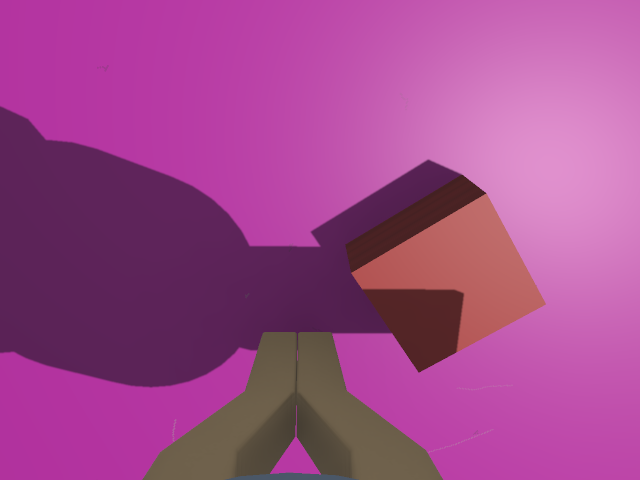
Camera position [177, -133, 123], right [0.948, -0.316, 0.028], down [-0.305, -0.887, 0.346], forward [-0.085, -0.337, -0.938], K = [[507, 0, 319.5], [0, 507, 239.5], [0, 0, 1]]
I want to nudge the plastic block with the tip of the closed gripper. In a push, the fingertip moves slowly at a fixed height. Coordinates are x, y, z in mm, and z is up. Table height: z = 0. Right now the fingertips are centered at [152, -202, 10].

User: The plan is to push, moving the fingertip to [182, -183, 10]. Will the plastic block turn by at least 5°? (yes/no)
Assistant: yes

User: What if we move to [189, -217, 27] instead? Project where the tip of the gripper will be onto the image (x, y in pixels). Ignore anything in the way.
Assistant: [470, 403]

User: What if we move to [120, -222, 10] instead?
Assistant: [212, 446]

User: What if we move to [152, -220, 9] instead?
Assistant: [319, 408]

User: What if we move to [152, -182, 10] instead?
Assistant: [270, 288]

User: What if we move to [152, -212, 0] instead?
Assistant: [308, 362]
